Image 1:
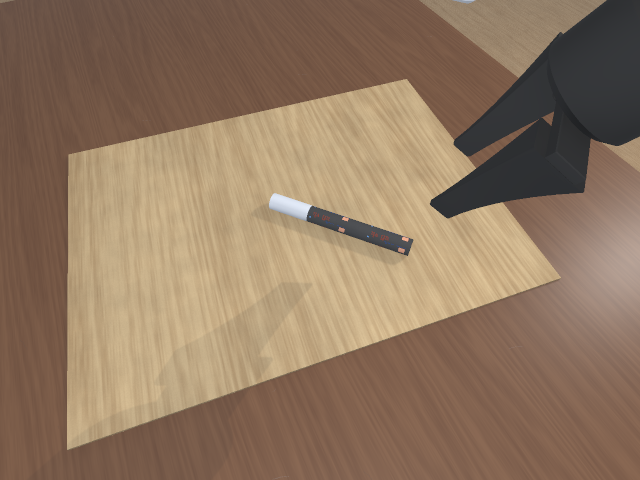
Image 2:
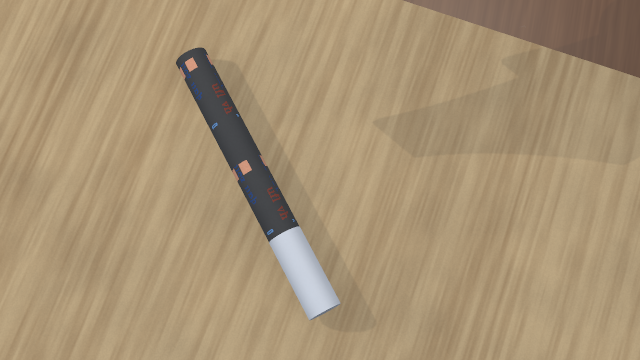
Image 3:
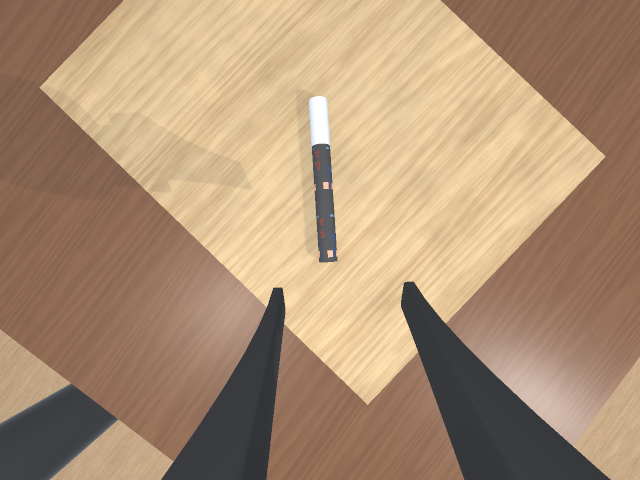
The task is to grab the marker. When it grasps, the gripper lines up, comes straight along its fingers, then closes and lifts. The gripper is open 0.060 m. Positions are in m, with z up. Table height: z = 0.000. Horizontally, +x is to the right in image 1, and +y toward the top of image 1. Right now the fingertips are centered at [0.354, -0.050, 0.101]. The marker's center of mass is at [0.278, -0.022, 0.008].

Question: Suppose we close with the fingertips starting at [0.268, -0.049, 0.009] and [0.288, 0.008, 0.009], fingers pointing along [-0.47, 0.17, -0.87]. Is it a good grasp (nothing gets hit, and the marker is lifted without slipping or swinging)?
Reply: Yes.

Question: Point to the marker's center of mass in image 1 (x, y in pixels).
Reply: [338, 223]
